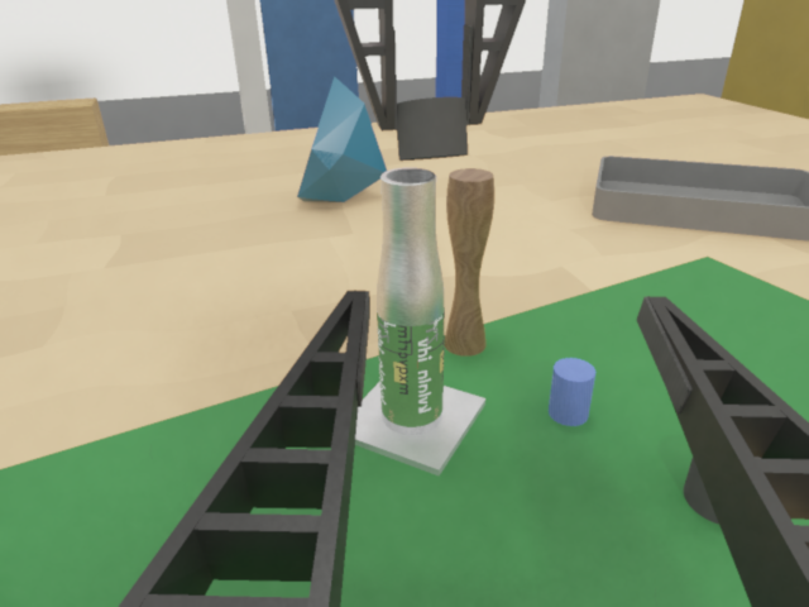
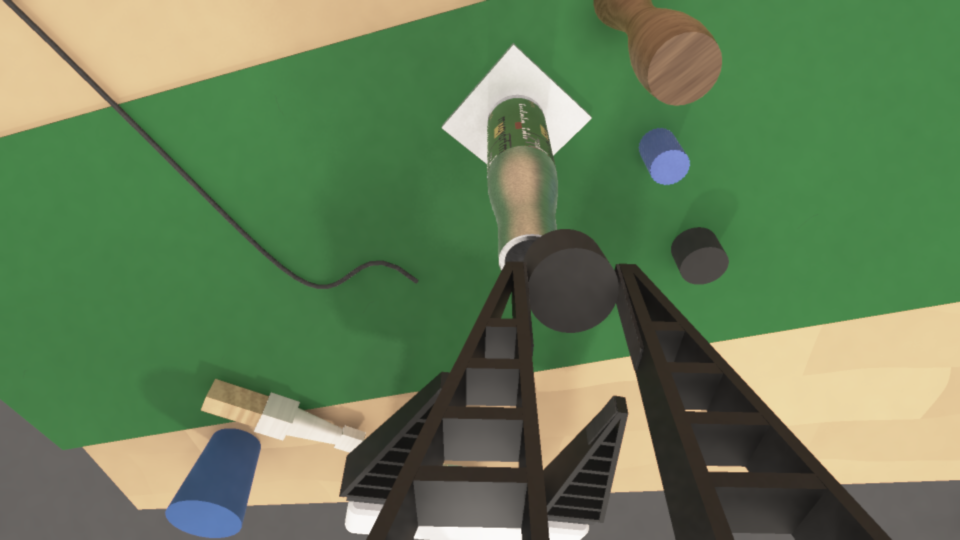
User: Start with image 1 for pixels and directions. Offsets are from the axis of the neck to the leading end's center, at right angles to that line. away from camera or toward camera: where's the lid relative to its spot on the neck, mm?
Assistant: away from camera, 3 mm
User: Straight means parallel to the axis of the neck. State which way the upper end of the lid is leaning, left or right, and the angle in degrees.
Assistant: Left, 4 degrees
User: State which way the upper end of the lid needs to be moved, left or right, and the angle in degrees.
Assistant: Right, 4 degrees
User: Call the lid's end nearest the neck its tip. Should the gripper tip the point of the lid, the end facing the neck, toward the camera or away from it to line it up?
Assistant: Away from it
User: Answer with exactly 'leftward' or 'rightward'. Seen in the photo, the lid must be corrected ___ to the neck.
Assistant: leftward
